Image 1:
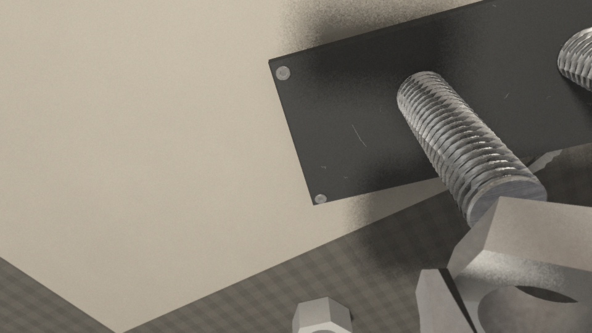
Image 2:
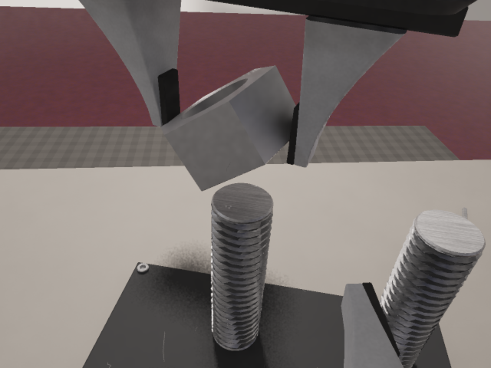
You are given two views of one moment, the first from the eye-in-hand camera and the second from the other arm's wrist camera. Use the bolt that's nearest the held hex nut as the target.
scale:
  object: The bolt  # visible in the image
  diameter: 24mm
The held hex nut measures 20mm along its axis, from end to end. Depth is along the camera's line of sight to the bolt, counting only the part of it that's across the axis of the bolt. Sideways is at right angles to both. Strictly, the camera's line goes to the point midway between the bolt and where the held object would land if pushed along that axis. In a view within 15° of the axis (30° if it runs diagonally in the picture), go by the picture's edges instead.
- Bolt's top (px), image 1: [507, 210]
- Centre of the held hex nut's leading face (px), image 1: [548, 265]
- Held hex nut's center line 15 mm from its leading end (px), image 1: [542, 310]
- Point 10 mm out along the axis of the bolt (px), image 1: [525, 233]
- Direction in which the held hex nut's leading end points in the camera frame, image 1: [0.54, -0.50, 0.68]
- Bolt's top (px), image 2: [242, 200]
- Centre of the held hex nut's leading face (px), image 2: [245, 152]
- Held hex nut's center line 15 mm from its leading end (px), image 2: [222, 113]
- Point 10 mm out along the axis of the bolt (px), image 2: [243, 178]
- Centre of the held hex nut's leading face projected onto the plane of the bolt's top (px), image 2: [242, 200]
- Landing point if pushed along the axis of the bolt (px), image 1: [507, 210]
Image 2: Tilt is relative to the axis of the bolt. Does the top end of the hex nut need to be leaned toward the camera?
Yes
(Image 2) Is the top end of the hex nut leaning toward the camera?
No
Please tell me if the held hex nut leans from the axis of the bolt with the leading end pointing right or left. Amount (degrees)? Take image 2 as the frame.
32 degrees right
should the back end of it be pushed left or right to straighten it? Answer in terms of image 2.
right
